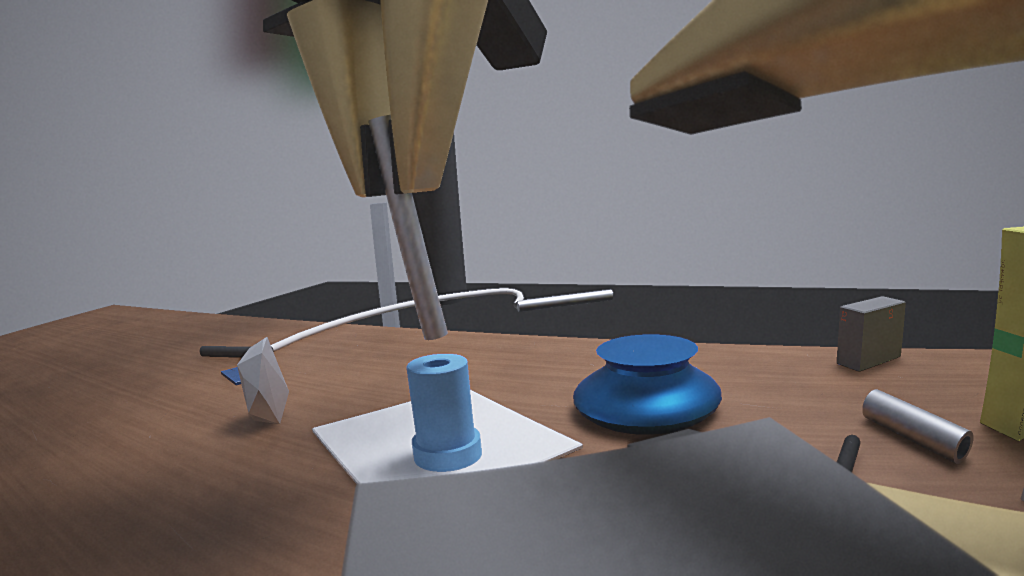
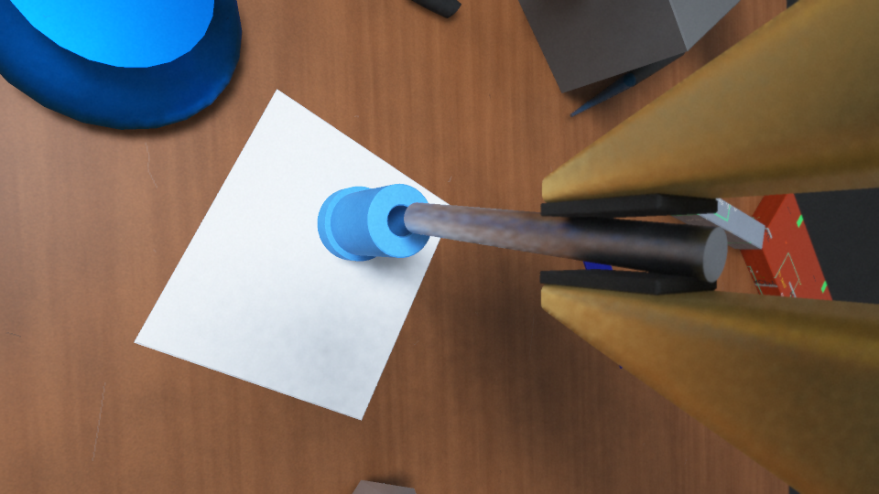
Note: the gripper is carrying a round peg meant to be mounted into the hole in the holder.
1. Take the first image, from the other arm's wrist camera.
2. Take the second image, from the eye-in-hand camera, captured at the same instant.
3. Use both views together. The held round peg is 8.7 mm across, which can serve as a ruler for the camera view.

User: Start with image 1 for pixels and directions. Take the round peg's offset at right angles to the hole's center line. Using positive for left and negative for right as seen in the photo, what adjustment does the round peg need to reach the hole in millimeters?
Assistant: +1 mm
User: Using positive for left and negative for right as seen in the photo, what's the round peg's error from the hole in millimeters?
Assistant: -1 mm
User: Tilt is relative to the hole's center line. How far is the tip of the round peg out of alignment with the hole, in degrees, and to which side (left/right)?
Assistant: 9 degrees, right
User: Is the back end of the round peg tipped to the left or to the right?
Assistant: left
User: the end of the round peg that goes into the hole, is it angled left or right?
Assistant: right
